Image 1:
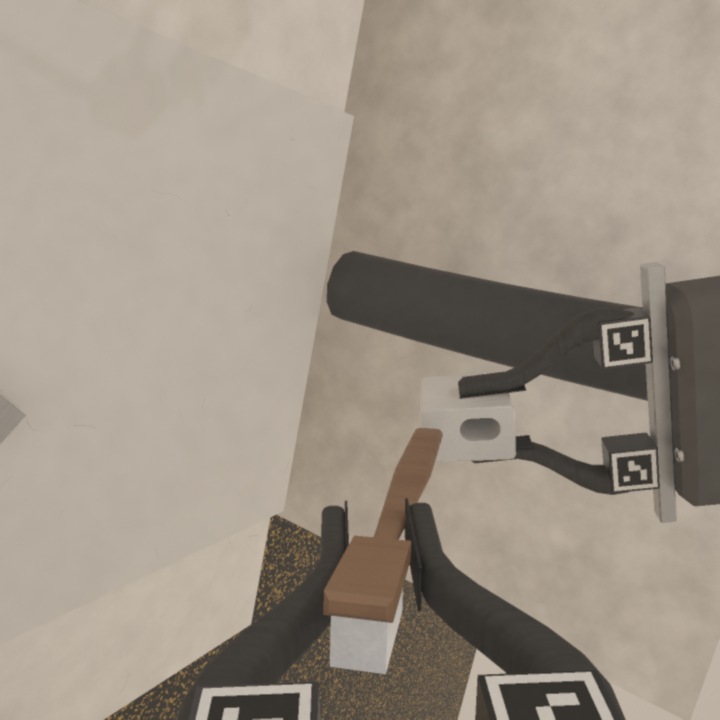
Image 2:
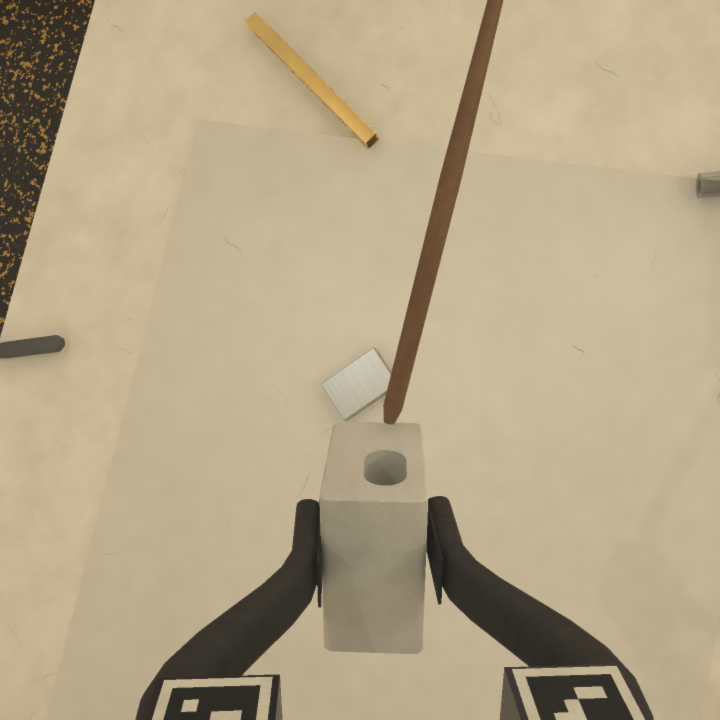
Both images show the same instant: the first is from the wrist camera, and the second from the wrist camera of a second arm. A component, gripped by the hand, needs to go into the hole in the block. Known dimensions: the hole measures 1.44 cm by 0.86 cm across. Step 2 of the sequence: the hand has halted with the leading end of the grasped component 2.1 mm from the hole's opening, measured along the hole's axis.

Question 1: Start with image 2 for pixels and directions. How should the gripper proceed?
Swing the component's back end 13° left and 4° closer to the camera, pivoting on its leading end. Roll it 5° counterclockwise, as seen from its back end. Shift the component 18 mm closer to the camera. Then push it straight in.
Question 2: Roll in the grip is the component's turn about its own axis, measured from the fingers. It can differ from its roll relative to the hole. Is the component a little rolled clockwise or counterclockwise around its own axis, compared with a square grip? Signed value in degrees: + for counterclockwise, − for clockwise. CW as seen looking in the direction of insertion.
-3
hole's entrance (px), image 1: (480, 429)
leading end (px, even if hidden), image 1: (429, 432)
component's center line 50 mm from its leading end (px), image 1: (414, 468)
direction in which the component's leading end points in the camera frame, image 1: [0.19, -0.09, 0.98]
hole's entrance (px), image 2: (385, 466)
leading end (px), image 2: (389, 419)
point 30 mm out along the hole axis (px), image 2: (386, 325)
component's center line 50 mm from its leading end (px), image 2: (445, 198)
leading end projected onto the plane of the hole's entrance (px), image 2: (389, 427)
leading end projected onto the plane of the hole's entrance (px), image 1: (429, 429)
